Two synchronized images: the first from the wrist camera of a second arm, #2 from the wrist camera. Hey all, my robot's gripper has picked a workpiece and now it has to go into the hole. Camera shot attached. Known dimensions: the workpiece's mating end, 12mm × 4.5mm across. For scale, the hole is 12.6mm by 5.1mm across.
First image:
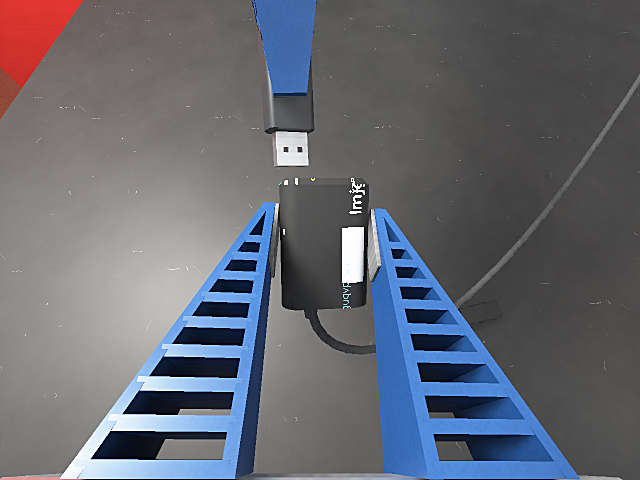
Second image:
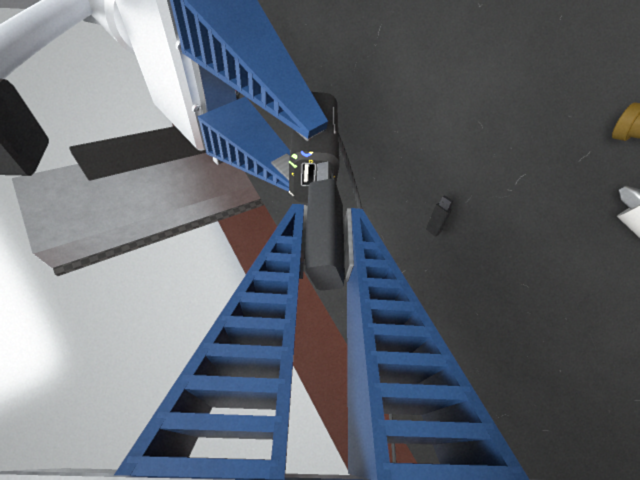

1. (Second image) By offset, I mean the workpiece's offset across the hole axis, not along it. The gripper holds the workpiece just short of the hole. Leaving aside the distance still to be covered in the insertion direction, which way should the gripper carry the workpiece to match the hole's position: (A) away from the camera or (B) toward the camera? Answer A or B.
A
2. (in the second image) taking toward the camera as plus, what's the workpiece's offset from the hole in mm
+5.6 mm
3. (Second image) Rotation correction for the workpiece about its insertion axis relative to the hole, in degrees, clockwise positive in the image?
+20
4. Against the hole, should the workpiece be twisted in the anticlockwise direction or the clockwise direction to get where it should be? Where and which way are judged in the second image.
clockwise
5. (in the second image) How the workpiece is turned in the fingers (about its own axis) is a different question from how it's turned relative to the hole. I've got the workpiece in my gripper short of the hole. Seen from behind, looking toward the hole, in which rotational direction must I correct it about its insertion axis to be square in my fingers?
Clockwise
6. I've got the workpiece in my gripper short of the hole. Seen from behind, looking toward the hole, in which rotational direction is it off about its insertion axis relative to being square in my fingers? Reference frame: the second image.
Counter-clockwise
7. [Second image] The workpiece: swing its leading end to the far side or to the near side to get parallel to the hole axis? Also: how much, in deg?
Near side, 2°
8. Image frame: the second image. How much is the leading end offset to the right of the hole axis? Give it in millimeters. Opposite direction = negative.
7.6
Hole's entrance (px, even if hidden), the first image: (309, 178)
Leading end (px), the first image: (291, 166)
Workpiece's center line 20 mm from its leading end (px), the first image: (288, 108)
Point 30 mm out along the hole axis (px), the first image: (309, 86)
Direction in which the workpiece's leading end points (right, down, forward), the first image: [0.04, 0.98, 0.17]
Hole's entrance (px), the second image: (308, 175)
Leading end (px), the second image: (326, 173)
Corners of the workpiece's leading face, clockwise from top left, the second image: (317, 163), (328, 161), (335, 183), (325, 185)
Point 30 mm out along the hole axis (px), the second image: (305, 233)
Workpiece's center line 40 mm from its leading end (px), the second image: (325, 257)
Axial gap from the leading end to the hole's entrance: 4.6 mm
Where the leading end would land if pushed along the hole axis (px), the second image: (326, 165)
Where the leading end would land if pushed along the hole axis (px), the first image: (291, 179)
